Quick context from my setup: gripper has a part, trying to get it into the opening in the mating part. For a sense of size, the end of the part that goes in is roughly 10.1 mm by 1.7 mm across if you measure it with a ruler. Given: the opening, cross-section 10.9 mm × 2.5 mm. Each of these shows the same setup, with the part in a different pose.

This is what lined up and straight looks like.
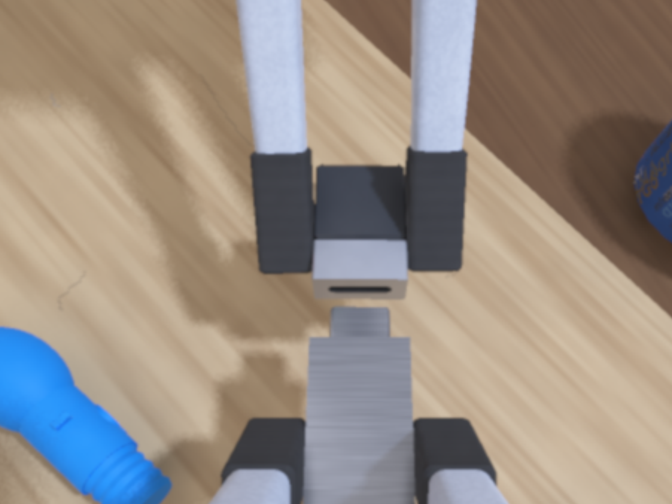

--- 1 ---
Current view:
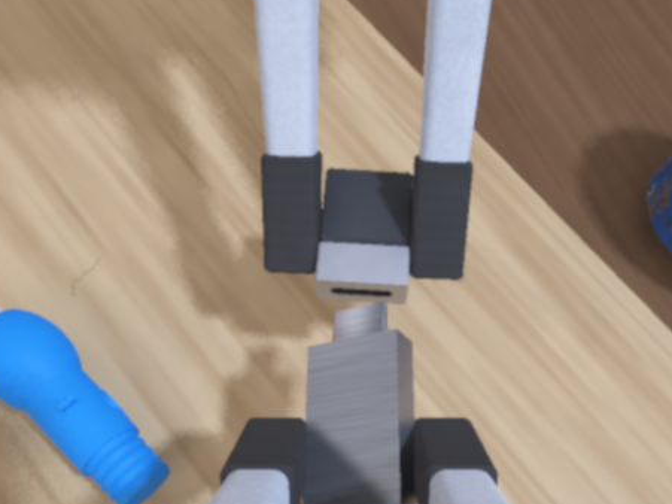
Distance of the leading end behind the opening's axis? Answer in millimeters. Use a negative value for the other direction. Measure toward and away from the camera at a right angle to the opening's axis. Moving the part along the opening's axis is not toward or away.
-2
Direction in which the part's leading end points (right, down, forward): [0.00, -0.92, 0.39]

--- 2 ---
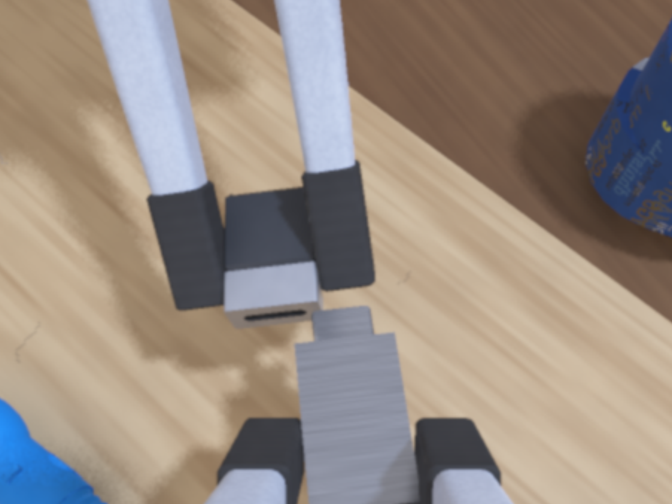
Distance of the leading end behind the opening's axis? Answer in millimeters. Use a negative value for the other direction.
-2
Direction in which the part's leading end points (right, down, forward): [-0.13, -0.91, 0.39]

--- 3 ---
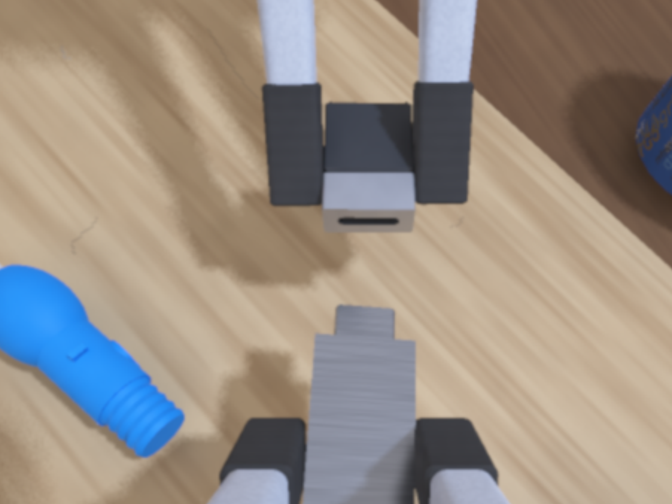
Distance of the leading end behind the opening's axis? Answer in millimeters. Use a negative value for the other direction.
1
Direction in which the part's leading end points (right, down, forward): [0.04, -0.93, 0.37]

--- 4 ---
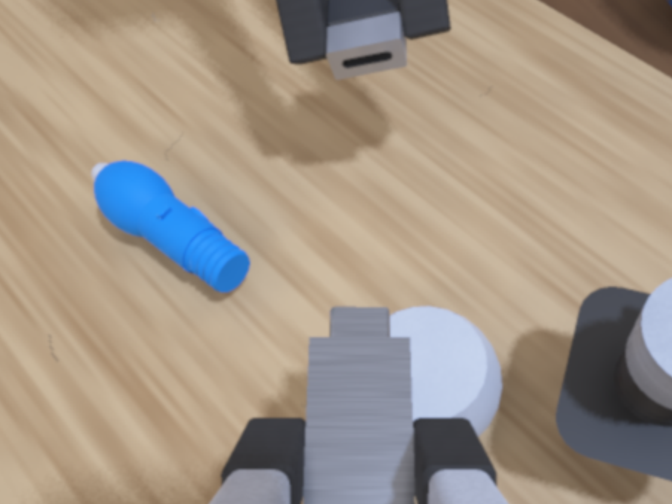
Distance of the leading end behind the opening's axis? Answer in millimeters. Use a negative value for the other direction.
-4
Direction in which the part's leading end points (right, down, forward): [0.00, -0.92, 0.39]

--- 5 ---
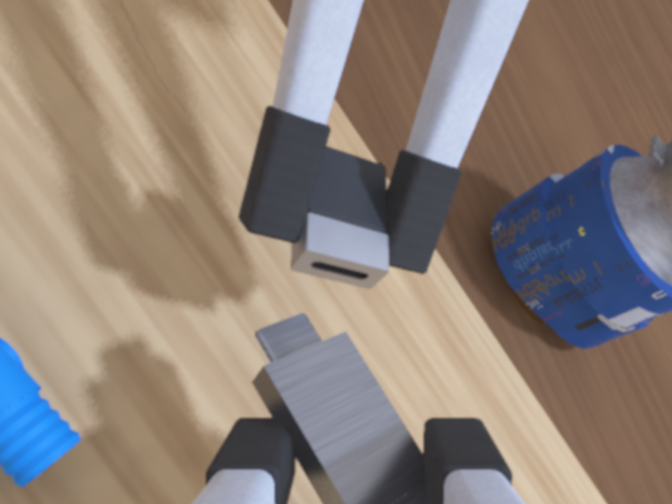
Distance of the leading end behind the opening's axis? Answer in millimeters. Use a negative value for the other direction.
-3
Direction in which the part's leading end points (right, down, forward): [-0.53, -0.83, 0.20]

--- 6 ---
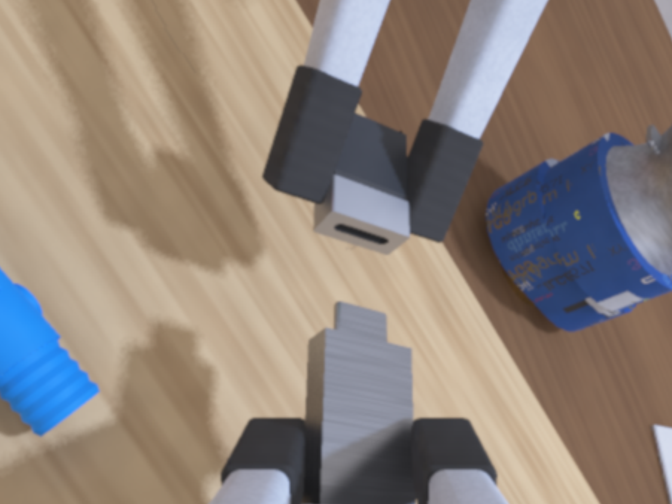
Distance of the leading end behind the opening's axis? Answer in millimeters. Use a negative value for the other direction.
0
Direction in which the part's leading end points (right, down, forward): [0.00, -0.92, 0.39]

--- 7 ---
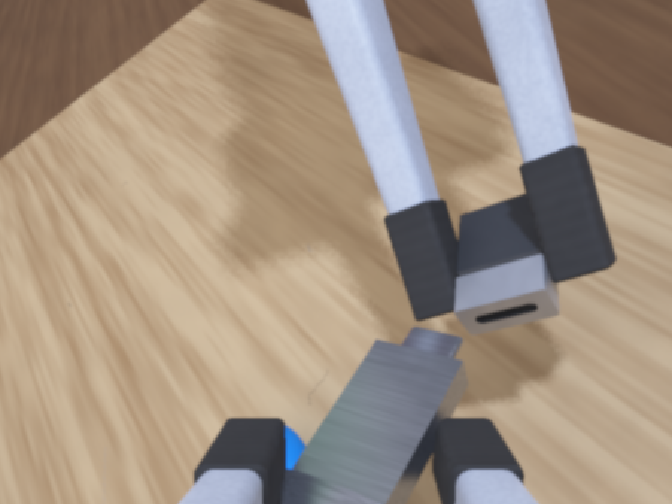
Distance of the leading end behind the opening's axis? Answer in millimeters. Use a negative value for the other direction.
4
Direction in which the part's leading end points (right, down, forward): [0.48, -0.72, 0.51]
